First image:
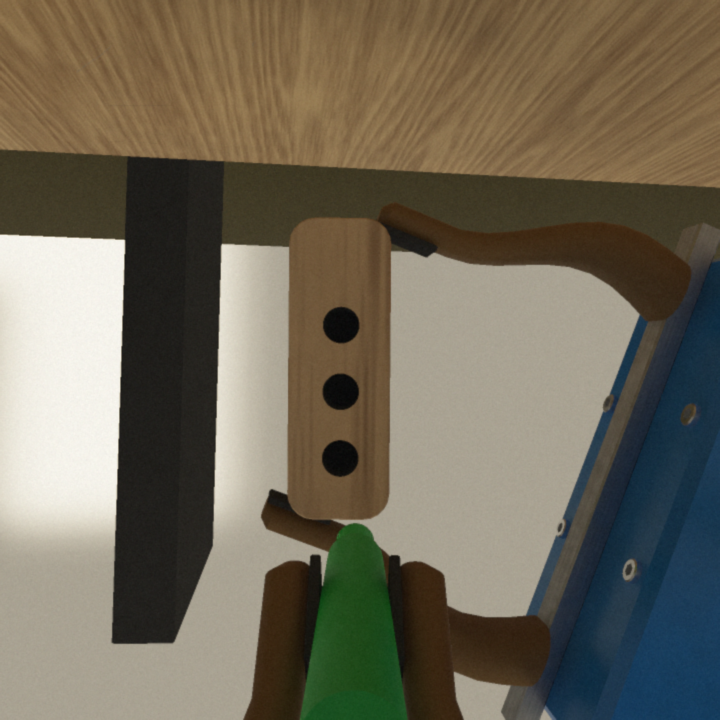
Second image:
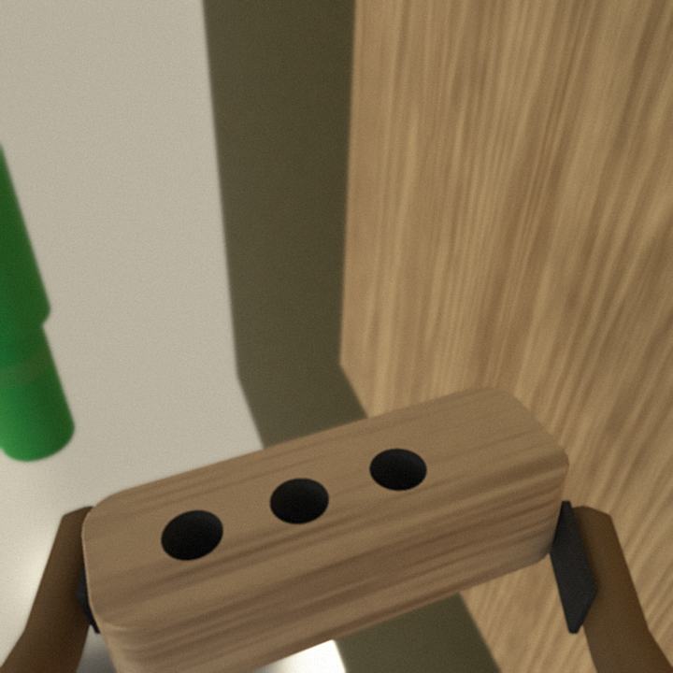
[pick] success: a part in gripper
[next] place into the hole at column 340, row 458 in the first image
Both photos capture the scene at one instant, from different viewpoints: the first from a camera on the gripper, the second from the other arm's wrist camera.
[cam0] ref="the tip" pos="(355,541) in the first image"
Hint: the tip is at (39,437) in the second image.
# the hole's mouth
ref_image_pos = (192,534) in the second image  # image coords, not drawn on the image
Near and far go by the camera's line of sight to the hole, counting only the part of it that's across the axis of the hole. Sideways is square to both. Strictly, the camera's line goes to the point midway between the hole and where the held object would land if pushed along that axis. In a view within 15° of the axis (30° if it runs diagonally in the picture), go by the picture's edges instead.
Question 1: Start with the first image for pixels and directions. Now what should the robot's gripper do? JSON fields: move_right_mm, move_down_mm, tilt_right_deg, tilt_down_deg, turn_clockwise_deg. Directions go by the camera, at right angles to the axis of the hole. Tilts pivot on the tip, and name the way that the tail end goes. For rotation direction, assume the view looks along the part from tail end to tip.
{"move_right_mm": -3.4, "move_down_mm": -11.4, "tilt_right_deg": -1, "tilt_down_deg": 1, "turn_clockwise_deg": 0}
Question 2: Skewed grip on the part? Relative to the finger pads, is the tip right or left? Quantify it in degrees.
0 degrees
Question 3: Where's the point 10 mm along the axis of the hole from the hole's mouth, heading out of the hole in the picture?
(338,465)
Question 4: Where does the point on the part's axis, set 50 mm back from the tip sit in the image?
(354,644)
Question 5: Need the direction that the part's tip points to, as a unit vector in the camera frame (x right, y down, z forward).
[0.00, 0.02, 1.00]
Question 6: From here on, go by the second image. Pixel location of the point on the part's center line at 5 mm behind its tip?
(24,396)
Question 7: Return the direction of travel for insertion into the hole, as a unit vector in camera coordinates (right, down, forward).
[0.04, 0.81, 0.59]
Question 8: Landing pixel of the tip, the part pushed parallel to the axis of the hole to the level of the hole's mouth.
(99,589)
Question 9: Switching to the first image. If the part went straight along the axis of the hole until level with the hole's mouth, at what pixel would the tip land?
(356,514)
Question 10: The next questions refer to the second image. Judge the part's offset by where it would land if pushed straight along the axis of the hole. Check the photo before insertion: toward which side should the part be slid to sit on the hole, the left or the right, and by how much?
The right, 11.6 mm
